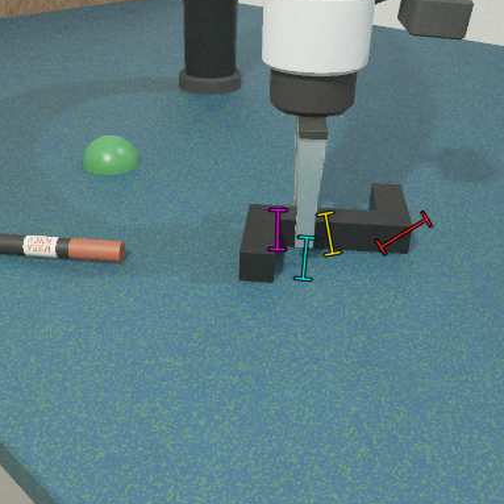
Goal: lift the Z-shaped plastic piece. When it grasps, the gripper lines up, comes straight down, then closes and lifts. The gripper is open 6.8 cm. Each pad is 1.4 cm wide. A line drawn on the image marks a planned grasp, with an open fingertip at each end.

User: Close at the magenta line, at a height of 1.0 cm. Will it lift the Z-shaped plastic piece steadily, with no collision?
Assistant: No.
